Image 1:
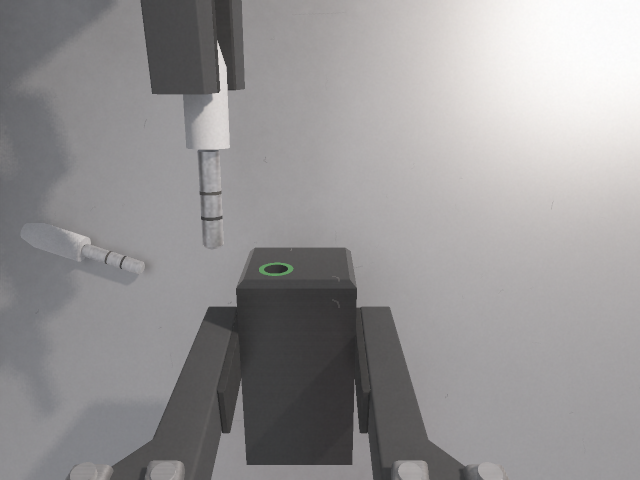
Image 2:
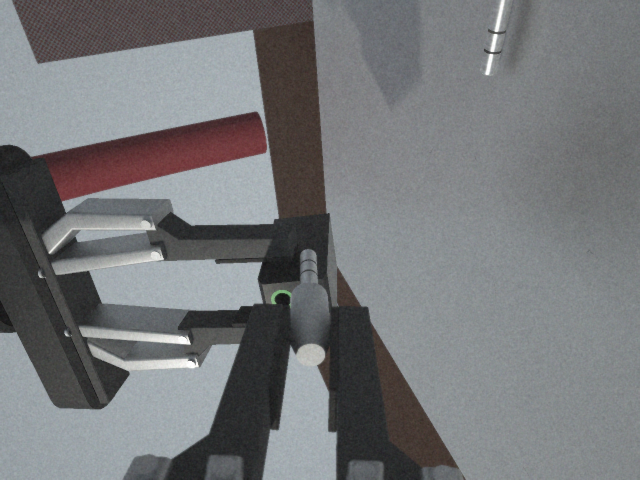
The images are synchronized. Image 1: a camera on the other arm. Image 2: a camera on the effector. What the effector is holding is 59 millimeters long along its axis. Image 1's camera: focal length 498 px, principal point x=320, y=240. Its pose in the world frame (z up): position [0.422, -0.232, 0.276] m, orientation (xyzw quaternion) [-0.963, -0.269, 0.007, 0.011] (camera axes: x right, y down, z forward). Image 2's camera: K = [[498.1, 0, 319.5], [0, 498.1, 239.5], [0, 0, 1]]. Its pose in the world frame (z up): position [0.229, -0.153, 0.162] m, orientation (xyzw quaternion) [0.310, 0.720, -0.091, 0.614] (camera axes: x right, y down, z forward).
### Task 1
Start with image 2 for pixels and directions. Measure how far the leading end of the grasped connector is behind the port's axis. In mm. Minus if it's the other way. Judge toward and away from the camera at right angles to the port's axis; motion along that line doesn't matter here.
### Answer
-23
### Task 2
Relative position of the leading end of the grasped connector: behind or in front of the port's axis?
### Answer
in front
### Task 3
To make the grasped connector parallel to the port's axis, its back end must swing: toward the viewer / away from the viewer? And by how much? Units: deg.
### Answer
away, 1°
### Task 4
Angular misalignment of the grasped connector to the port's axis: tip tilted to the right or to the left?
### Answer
left
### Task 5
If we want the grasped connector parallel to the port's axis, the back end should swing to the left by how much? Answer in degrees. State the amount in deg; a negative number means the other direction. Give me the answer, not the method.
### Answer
4
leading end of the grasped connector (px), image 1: x=213, y=247
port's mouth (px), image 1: x=276, y=269
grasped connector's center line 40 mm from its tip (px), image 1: x=206, y=112
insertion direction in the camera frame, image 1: [0.00, 0.95, 0.33]
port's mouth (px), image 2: x=282, y=299
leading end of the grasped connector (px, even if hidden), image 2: x=308, y=255
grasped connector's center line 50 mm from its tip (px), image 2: x=310, y=335
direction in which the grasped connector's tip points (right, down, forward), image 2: [-0.03, -0.45, 0.89]
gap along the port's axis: 2 mm
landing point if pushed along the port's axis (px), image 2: x=308, y=253
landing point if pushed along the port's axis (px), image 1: x=213, y=252
